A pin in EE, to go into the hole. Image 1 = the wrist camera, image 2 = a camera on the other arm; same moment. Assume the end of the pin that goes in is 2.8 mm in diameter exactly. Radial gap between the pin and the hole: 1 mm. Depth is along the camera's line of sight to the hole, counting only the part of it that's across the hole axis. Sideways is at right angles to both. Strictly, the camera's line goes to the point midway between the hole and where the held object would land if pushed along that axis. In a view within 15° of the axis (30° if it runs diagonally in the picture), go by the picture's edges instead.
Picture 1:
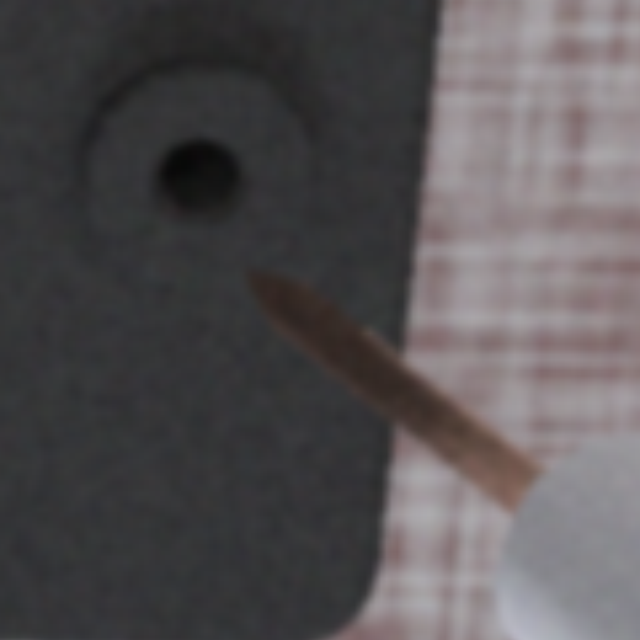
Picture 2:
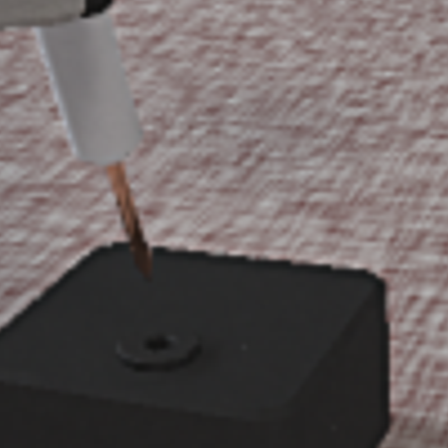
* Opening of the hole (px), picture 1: (200,179)
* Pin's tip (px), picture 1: (246,272)
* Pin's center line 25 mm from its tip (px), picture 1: (541,501)
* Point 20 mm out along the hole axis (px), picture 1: (273,339)
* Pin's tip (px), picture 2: (149,280)
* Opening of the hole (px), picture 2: (158,342)
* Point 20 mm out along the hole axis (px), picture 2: (147,231)
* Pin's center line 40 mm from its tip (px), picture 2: (90,83)
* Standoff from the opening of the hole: 11.4 mm
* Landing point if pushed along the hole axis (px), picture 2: (155,343)
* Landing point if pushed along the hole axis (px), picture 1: (206,185)
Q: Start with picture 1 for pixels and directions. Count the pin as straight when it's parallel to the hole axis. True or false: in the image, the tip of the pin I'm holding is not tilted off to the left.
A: False
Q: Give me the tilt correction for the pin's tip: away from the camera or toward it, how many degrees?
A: Away from the camera, 9°
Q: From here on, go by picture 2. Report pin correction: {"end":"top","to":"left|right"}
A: {"end":"top","to":"right"}
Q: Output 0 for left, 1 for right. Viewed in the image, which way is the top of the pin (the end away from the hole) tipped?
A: 0
